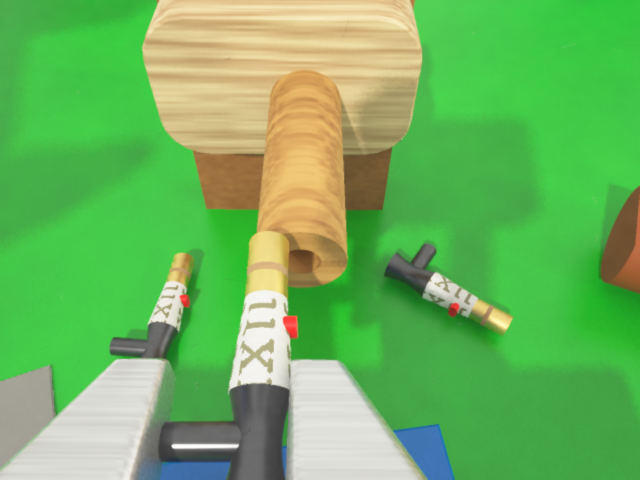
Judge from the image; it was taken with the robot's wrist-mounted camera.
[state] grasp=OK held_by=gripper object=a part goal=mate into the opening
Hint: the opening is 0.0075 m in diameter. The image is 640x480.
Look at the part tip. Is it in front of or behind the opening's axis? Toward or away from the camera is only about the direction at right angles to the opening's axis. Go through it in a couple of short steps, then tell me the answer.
Tip at (269, 241), opening at (301, 261)
Gap along the axis ≈ 2.4 mm
Pushed straight in, it lands at (270, 230)
Its miss has a component of 29.4 px toward the viewer
Scale that way ≈ 3.44 px/mm
Offset = 29.4 / 3.44 = 8.5 mm
=> in front
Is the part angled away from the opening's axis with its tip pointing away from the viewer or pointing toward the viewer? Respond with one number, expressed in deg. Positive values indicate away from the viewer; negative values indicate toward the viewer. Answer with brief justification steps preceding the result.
If it were straight, the part would be seen about 52° from end-on
It's seen about 57° from end-on
Its tail end leans 57 - 52 = 5° away from the viewer, so its tip points toward the viewer
=> -5
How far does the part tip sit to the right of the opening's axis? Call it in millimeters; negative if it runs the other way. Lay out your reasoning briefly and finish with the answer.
Tip at (269, 241), opening at (301, 261)
Gap along the axis ≈ 2.4 mm
Pushed straight in, it lands at (270, 230)
Its miss has a component of 32.1 px to the left
Scale that way ≈ 5.61 px/mm
Offset = 32.1 / 5.61 = 5.7 mm
=> -5.7
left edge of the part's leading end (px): (249, 240)
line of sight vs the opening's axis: 54°
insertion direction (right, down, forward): [0.00, -0.78, 0.63]
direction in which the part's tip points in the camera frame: [-0.01, -0.83, 0.55]
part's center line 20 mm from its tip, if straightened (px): (261, 349)
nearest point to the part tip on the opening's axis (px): (300, 272)
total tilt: 5°
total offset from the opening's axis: 10.3 mm
